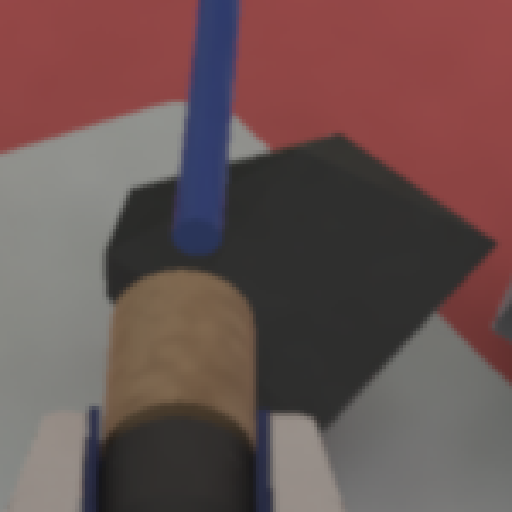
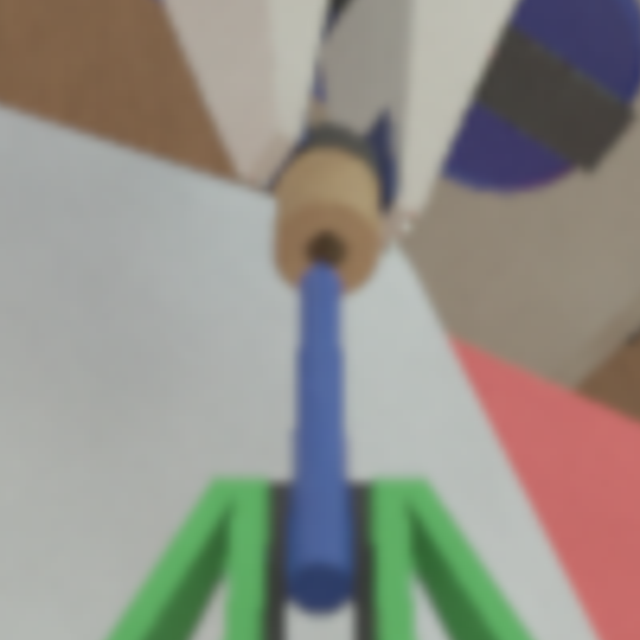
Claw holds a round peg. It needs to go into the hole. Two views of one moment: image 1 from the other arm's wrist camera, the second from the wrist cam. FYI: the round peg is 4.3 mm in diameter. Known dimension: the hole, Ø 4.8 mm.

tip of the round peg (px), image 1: (196, 237)
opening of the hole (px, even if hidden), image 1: (181, 326)
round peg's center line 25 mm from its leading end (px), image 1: (215, 42)
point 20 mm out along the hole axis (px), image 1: (186, 167)
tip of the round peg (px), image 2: (319, 286)
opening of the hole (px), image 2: (326, 251)
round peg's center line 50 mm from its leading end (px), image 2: (319, 550)
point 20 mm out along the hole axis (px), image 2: (325, 345)
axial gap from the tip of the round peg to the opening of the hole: 10.1 mm
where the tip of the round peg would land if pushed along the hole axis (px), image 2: (320, 242)
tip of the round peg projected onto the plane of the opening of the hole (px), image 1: (195, 321)

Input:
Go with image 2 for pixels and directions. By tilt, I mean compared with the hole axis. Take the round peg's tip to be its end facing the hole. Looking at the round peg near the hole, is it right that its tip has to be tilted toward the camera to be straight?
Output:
Yes

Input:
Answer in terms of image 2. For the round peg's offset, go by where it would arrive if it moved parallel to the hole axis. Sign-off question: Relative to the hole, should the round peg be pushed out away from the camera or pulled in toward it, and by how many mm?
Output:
Out away from the camera, 1.1 mm

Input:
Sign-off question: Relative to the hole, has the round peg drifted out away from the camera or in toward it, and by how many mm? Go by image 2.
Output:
In toward the camera, 1.1 mm

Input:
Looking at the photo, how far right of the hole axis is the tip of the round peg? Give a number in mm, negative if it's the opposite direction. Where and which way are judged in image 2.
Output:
-0.6

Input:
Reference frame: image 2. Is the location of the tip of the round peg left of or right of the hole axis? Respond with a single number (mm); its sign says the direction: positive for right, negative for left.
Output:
-0.6
